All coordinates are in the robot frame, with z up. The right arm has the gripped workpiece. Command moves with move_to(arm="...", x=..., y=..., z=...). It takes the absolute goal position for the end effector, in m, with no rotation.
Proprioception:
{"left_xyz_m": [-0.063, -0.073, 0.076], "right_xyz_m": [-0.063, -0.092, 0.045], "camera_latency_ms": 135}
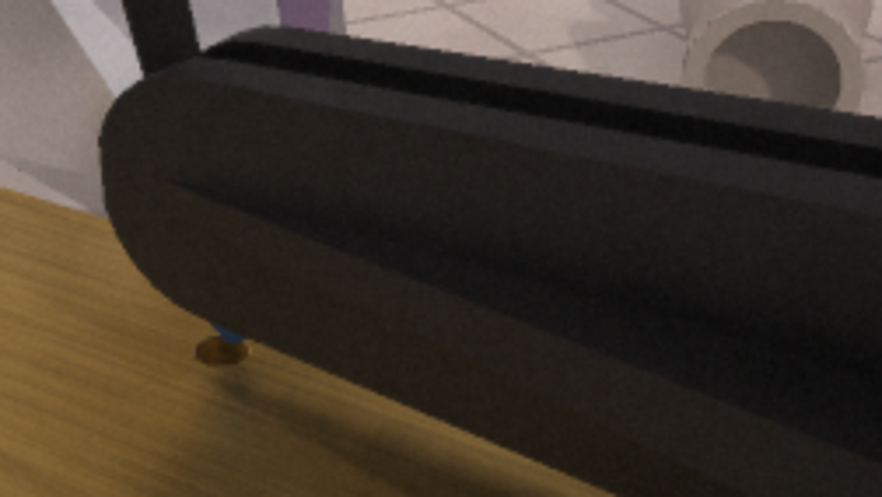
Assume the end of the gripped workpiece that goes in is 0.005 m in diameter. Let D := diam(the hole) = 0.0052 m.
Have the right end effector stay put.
move_to(arm="right", x=-0.063, y=-0.092, z=0.045)
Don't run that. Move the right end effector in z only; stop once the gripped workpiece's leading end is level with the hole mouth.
move_to(arm="right", x=-0.063, y=-0.092, z=0.043)
